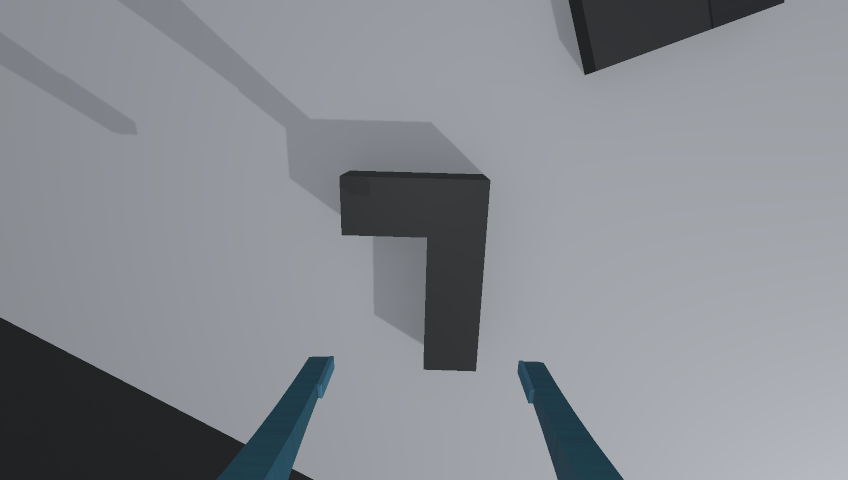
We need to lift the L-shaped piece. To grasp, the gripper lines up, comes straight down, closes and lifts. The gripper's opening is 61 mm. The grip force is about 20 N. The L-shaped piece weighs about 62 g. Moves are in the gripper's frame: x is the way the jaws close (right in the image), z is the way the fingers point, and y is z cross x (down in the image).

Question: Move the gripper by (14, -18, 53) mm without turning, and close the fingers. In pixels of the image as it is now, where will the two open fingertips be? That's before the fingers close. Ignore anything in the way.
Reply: (391, 258) and (525, 261)

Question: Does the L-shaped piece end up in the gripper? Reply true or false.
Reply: true

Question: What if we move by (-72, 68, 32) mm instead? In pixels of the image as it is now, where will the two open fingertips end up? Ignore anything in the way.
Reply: (205, 444) and (335, 447)

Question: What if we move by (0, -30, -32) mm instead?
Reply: (293, 331) and (560, 337)

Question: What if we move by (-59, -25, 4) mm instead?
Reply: (153, 283) and (338, 287)
